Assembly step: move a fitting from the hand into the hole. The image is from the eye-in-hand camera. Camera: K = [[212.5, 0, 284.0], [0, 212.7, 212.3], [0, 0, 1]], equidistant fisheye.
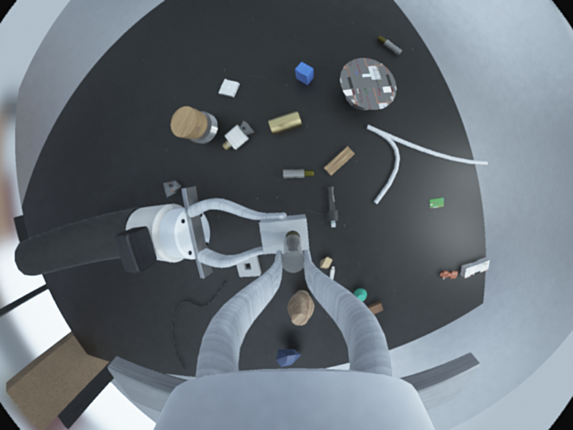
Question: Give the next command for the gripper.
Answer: It's lined up and straight, so guide it straight in.
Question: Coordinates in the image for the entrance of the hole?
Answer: x=292, y=237
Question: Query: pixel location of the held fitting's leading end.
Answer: x=292, y=237
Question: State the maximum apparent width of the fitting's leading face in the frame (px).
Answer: 13
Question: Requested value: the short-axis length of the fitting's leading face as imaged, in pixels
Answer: 12
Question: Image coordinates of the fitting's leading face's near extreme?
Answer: x=292, y=231
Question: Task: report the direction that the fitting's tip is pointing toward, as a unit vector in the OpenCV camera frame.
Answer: [0.03, -0.19, 0.98]
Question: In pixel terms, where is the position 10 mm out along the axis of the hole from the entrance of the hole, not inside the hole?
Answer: x=292, y=241
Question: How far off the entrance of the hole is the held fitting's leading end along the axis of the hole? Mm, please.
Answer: Unclear at this size: roughly 0 to 6 mm. A closer look would help.
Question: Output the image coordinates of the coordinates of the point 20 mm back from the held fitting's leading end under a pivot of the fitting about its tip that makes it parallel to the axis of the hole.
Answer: x=292, y=246
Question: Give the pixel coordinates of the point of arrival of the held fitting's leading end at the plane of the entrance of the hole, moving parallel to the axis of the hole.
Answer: x=292, y=237
